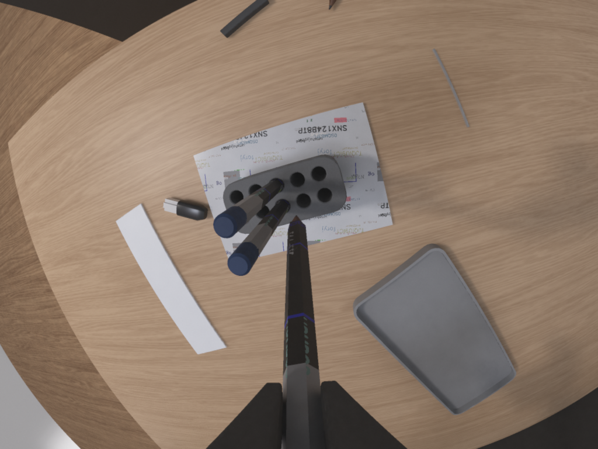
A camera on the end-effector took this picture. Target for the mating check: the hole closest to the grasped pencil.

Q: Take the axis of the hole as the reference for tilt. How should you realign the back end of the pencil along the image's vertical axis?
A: Tilt it up
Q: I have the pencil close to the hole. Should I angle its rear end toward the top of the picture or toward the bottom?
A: Top
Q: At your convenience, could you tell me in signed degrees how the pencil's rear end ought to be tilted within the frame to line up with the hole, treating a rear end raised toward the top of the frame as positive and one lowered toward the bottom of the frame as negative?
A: +8.4°
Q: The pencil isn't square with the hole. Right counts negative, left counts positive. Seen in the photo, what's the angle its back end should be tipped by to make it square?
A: 7.0°
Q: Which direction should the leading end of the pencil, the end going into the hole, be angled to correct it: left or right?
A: right
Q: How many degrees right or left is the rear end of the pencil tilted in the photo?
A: 7.0° right.
